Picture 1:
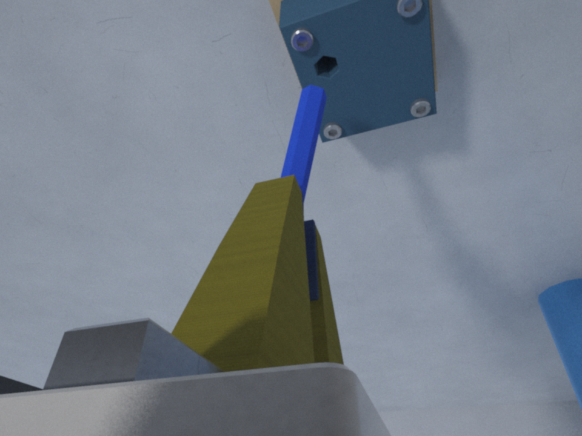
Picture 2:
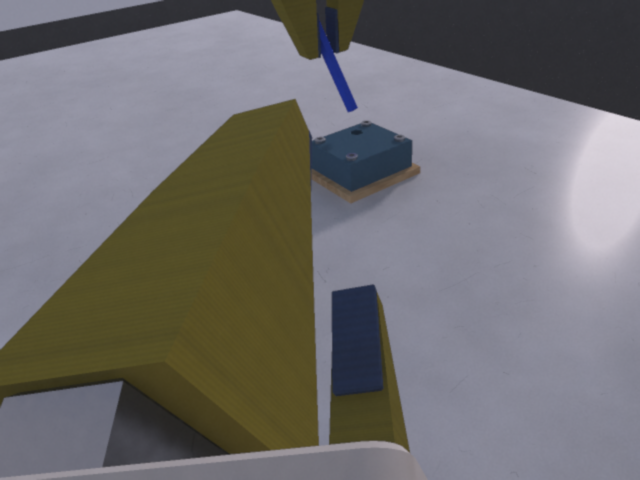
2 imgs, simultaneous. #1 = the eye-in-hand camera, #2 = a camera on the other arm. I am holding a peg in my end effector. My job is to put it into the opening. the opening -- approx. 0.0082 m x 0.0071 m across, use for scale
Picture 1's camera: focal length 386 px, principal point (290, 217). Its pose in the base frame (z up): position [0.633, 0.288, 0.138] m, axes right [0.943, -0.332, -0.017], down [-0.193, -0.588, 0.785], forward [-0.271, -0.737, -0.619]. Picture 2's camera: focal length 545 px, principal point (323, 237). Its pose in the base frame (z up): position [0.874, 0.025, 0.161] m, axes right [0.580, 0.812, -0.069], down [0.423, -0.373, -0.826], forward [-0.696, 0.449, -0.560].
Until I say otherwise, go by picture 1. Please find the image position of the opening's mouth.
(326, 67)

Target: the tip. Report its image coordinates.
(314, 93)

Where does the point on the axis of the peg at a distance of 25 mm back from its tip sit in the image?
(297, 166)

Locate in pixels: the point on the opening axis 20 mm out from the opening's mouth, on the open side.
(329, 104)

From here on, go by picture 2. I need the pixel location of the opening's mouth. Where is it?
(356, 132)

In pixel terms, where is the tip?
(352, 109)

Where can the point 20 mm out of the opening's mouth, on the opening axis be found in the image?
(355, 101)

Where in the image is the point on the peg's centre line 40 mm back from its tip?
(325, 48)

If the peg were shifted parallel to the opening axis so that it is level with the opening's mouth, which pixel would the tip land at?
(353, 129)

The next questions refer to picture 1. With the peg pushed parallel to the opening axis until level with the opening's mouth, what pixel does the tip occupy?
(313, 69)

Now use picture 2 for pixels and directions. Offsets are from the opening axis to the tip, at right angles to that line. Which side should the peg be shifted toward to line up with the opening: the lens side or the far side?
the lens side

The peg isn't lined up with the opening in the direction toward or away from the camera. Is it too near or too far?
Too far

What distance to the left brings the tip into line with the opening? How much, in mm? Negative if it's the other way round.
-1.9

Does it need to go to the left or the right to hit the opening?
right

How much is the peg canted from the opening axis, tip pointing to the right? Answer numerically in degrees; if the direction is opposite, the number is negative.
+21

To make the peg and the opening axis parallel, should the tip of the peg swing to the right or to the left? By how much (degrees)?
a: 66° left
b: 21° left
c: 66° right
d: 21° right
b

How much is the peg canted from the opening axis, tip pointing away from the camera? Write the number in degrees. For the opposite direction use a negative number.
-5

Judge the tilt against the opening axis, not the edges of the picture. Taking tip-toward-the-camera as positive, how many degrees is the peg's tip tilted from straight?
5 degrees

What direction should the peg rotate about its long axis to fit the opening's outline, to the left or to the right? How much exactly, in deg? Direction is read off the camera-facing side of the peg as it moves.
right, 2°

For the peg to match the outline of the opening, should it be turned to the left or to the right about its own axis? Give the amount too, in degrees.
right, 2°
